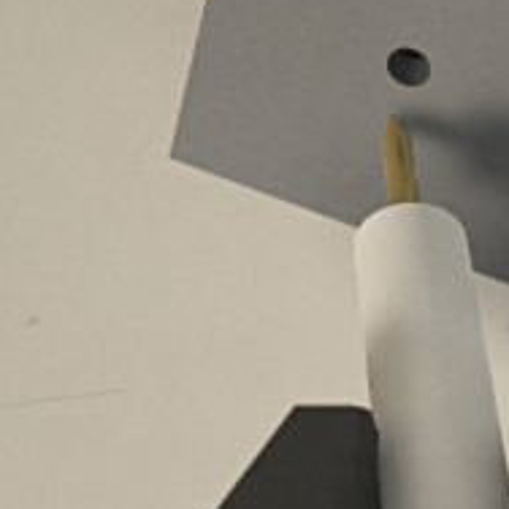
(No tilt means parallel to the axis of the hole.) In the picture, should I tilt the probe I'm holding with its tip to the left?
No

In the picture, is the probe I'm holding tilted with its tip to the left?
Yes

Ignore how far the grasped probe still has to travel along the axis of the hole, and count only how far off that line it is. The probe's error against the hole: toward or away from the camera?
Away

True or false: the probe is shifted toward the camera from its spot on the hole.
False
